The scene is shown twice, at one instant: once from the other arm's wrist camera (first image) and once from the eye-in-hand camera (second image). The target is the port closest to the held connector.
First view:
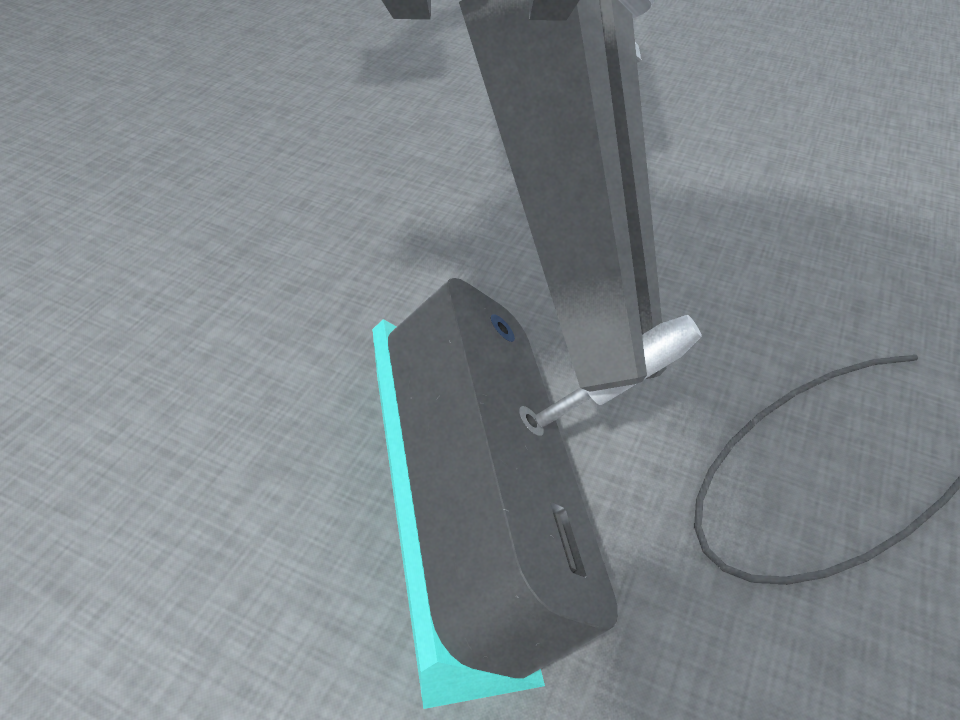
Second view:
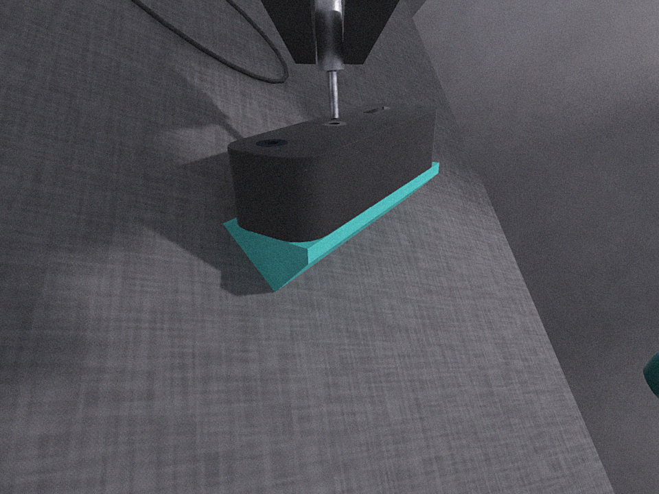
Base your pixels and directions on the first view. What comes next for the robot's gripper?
Swing the held connector's back end 5 deg toward the top of the picture, pivoting on its tip. Move the held connector 1 mm toward the top of the picture. Then slide it straight in.
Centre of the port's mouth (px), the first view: (531, 420)
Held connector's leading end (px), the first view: (538, 422)
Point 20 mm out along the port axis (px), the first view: (586, 379)
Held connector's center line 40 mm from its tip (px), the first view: (662, 345)
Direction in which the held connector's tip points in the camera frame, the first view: [-0.76, 0.52, 0.39]
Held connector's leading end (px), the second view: (334, 119)
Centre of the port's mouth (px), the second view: (334, 123)
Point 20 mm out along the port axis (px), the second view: (333, 68)
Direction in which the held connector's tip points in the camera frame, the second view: [0.06, 0.92, 0.38]
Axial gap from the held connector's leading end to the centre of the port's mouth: 1 mm
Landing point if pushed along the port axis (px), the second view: (334, 123)
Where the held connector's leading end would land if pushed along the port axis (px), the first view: (534, 425)

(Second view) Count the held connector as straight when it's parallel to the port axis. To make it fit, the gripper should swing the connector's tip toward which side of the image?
Left
